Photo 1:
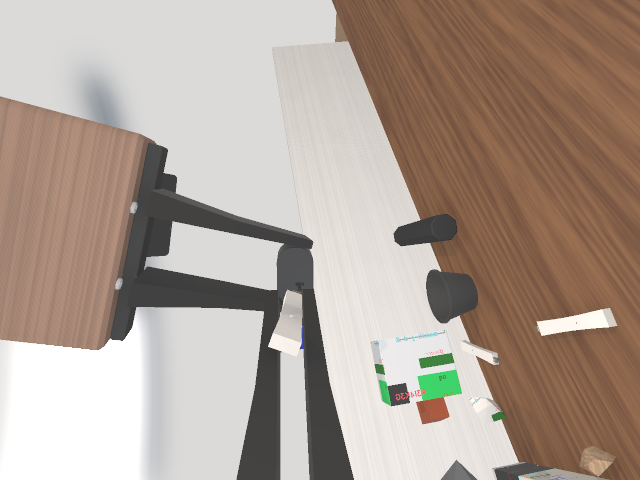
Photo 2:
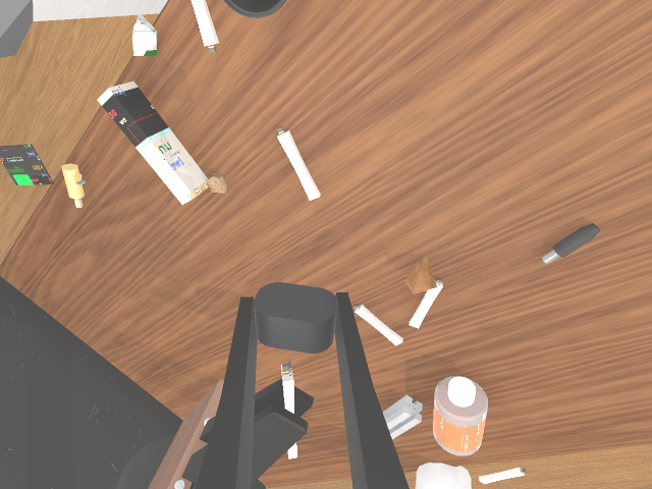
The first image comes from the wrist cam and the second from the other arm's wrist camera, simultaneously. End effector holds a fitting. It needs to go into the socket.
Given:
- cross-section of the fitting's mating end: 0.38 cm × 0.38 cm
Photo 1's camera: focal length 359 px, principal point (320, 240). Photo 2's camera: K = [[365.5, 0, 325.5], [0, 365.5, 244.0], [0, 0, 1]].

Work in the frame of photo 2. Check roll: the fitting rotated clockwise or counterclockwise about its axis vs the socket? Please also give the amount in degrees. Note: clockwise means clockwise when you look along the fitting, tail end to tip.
Can't tell exactly from this view: somewhere between 45.0 deg clockwise and 14.0 deg clockwise. A closer look or another angle would help.
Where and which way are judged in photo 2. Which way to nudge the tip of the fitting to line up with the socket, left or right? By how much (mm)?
Left, 1.4 mm
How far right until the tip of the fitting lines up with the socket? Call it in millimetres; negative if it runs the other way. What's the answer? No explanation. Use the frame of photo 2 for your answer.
-1.4
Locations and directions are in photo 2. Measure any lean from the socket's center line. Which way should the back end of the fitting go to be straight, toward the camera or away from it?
Away from the camera, by 5.1°.
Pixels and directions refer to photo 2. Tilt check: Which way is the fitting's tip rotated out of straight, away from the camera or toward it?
The tip is rotated 5.1° away from the camera.
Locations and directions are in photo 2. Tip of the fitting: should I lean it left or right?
Right.
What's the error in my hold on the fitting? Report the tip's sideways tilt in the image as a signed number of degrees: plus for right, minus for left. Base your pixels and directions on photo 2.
-2.4°
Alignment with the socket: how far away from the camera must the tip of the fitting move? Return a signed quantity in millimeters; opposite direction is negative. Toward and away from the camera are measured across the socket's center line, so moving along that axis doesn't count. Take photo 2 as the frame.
3.0
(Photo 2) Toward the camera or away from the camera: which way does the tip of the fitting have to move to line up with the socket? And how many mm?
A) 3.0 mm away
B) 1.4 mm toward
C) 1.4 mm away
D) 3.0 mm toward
A
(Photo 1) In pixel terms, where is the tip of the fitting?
(295, 295)
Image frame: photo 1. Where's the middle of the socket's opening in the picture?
(299, 286)
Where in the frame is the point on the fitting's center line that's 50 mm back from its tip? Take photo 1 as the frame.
(286, 335)
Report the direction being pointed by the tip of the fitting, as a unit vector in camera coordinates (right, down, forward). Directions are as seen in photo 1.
[-0.01, -0.10, 0.99]
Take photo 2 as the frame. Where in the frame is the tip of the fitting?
(286, 364)
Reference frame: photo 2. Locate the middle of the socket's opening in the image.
(282, 325)
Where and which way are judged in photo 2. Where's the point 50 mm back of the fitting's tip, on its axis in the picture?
(291, 440)
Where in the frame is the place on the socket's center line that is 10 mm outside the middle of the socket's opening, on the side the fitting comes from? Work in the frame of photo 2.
(283, 343)
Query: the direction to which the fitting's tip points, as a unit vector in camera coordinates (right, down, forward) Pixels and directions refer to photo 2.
[0.01, -0.88, -0.48]
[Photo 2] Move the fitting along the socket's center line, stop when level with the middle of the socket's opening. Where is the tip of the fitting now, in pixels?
(286, 331)
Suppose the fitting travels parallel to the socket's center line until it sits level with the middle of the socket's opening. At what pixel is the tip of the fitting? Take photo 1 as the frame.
(294, 282)
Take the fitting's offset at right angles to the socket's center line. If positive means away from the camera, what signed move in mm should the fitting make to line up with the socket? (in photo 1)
+2.3 mm
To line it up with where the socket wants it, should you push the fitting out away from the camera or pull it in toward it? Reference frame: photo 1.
Push out
